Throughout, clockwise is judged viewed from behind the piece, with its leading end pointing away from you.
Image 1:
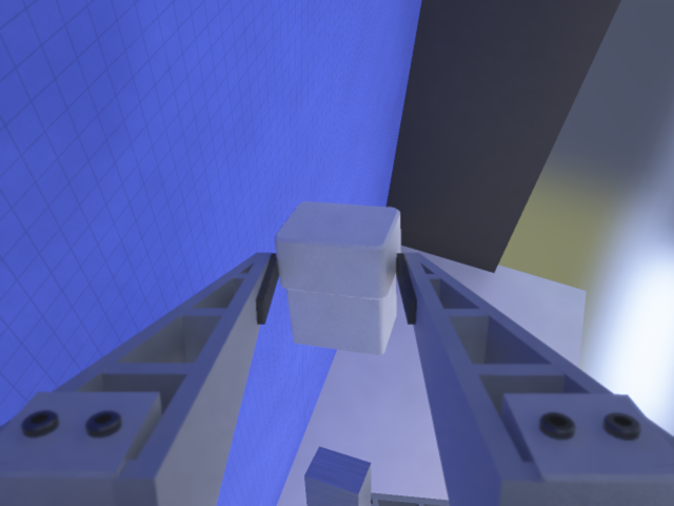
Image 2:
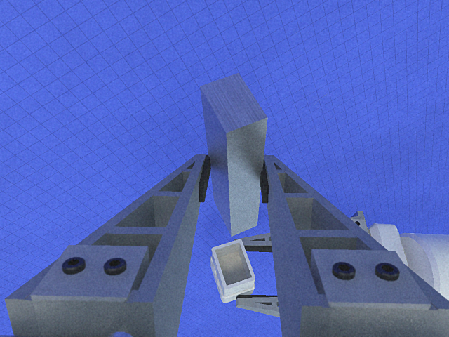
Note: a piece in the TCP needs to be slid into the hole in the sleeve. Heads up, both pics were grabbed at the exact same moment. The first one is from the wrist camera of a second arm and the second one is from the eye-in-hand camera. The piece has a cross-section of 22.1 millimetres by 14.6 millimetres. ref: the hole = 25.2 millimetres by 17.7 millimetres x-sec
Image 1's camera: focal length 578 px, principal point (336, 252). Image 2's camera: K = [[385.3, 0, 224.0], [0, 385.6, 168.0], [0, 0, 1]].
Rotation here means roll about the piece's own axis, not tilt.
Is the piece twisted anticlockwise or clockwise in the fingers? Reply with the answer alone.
Anticlockwise
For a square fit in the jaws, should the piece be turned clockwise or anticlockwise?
Clockwise
